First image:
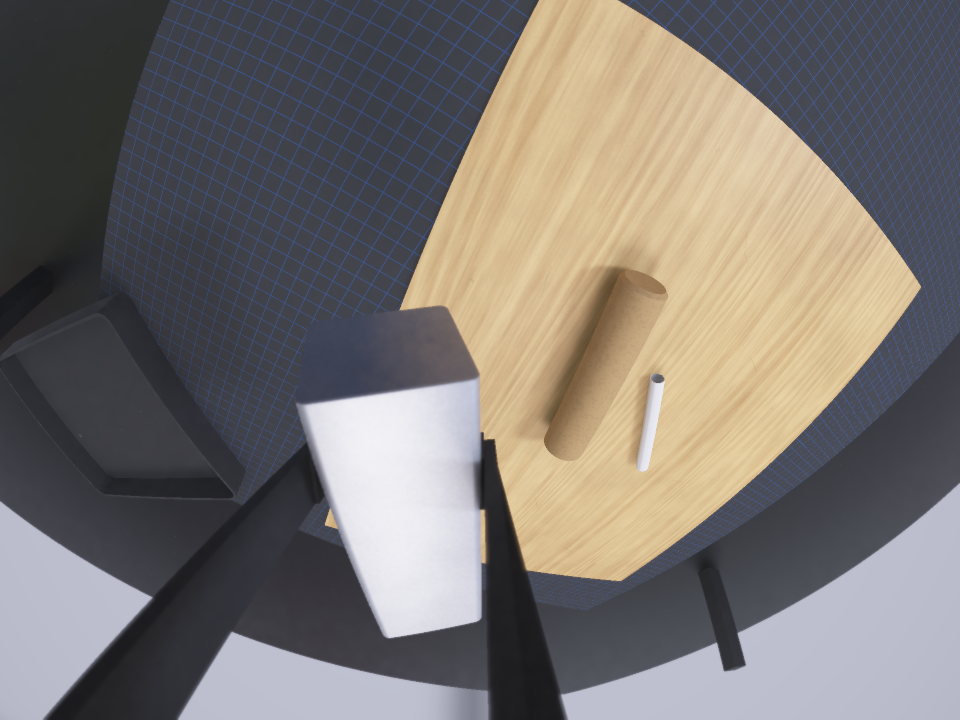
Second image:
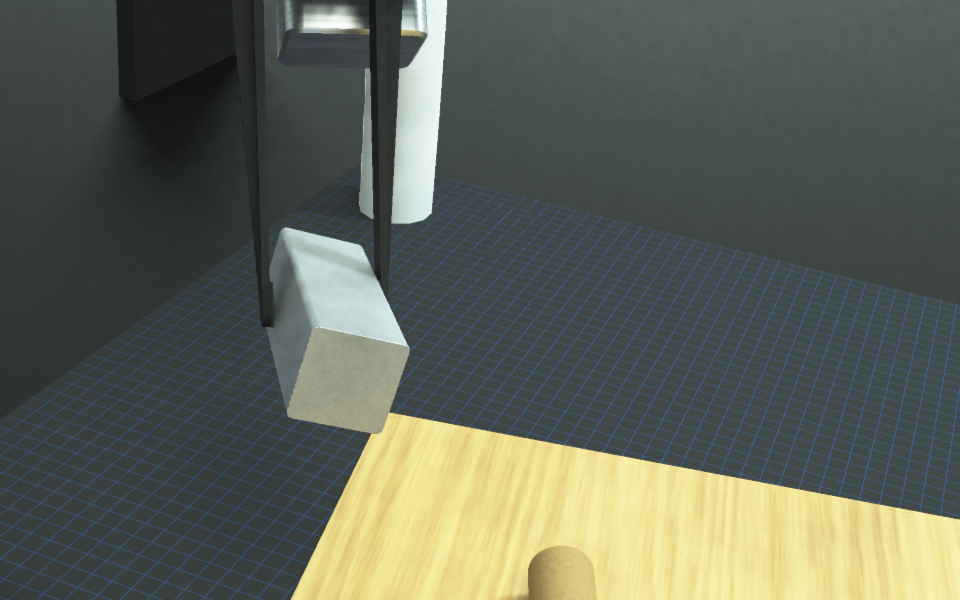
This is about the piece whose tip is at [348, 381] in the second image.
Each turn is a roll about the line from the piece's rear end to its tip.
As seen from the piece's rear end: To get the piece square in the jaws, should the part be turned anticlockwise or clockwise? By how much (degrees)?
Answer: 15° clockwise
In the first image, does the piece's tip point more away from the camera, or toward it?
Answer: Away
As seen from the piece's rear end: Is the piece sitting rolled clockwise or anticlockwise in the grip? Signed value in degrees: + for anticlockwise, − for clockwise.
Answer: +15
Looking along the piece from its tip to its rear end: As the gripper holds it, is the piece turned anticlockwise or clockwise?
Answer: Clockwise
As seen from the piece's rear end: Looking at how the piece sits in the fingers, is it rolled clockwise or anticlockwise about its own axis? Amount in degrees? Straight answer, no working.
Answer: 15° anticlockwise
